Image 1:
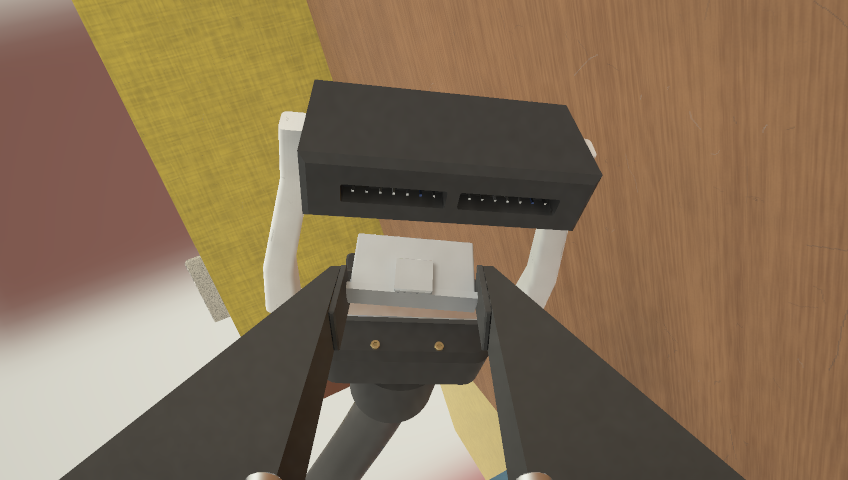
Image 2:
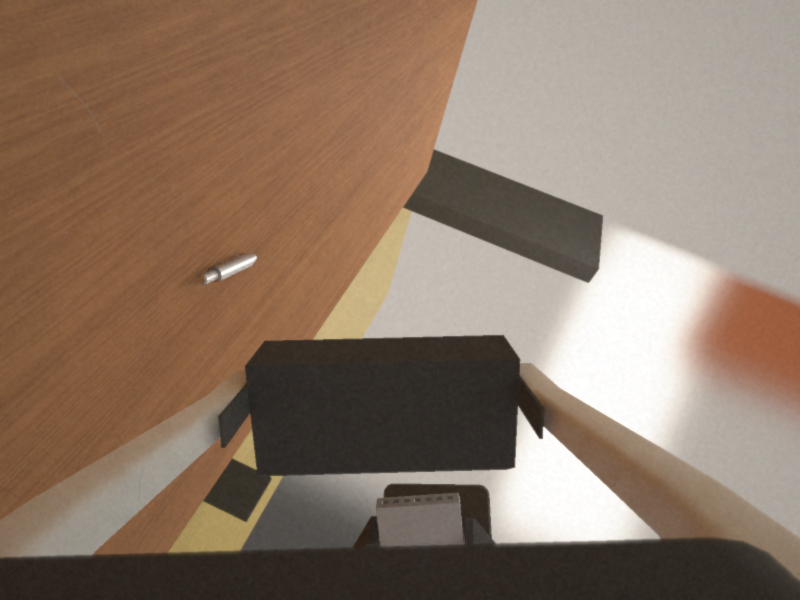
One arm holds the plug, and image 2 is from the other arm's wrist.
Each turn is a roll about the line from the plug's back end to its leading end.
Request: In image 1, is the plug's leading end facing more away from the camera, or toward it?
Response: away

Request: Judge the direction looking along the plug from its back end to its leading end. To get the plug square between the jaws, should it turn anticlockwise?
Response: yes

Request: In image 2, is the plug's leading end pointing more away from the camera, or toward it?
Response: toward
